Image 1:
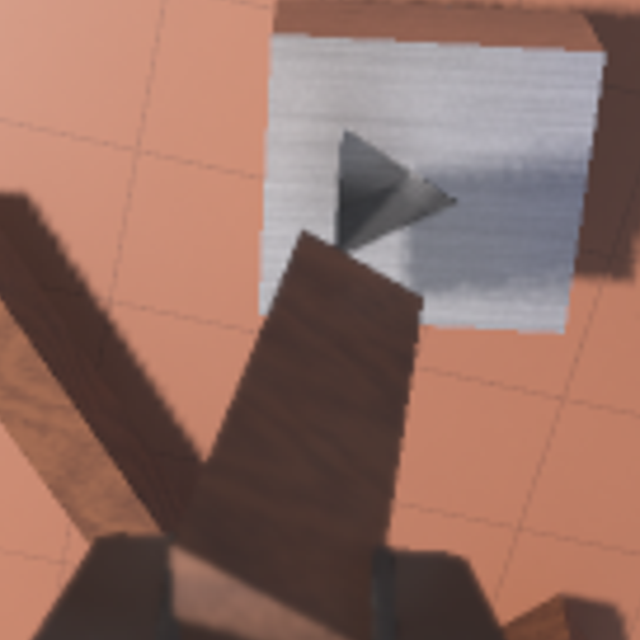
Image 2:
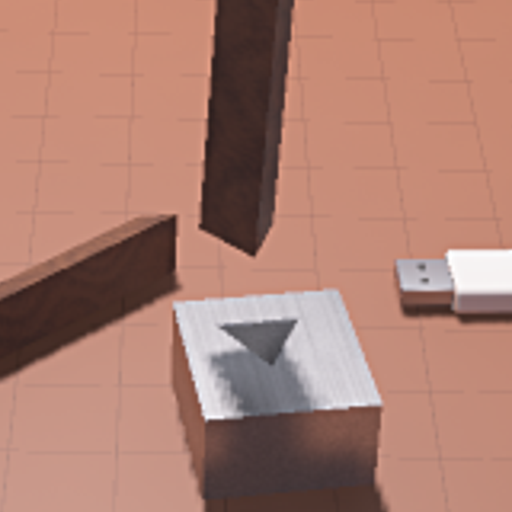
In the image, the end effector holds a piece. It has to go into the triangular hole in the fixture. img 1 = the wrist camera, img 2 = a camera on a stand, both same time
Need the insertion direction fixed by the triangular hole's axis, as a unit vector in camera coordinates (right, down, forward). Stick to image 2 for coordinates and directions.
[-0.02, 0.85, 0.53]

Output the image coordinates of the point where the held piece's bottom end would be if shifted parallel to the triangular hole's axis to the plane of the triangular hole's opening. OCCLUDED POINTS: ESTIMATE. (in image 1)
x=343, y=229

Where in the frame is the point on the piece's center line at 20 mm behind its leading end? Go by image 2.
x=250, y=147

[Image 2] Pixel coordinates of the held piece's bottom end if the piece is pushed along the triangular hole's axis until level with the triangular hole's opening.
x=238, y=326

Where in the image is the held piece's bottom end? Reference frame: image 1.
x=343, y=296

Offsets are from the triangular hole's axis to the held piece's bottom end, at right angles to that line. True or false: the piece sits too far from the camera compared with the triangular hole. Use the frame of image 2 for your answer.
True

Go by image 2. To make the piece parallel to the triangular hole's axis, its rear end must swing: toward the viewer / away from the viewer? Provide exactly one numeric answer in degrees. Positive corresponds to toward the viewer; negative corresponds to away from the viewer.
6

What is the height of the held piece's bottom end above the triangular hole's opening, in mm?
22

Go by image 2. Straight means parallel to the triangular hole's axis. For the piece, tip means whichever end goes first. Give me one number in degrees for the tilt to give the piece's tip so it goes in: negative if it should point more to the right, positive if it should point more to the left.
-2°

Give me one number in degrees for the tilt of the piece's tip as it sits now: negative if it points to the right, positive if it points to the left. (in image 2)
+2°

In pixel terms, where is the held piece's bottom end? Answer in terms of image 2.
x=242, y=236

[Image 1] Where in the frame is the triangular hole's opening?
x=378, y=198

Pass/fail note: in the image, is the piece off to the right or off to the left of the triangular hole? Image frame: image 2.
Off to the left

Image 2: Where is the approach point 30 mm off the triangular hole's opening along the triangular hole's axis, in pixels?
x=268, y=214

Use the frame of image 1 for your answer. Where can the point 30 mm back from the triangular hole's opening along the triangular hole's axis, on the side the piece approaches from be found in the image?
x=383, y=288

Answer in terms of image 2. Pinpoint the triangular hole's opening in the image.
x=262, y=336
